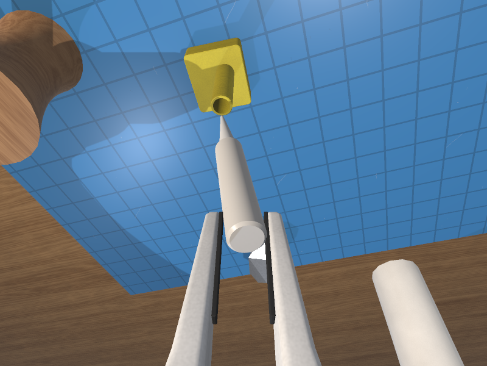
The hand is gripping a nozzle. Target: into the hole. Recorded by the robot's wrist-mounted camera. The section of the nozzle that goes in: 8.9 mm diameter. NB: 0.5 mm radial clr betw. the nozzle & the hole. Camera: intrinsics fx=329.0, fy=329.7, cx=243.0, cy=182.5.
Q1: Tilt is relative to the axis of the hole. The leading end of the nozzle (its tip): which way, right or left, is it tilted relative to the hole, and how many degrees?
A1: Left, 6°
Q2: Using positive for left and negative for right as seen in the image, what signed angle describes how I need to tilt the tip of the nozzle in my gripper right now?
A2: -6°
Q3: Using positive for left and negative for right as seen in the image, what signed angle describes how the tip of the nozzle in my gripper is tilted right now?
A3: 6°
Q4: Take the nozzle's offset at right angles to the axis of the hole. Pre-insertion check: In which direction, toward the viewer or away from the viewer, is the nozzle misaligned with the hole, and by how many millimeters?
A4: Away from the viewer, 4.7 mm
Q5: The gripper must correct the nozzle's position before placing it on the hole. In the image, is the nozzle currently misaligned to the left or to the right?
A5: To the right
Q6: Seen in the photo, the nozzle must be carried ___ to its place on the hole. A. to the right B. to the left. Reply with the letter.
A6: B
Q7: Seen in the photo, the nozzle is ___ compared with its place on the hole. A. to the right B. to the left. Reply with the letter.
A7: A
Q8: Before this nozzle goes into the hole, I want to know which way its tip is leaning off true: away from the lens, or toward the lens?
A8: Away from the lens
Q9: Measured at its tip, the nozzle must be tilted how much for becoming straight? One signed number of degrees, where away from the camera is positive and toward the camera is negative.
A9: -10°
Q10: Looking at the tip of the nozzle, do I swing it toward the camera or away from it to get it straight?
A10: Toward
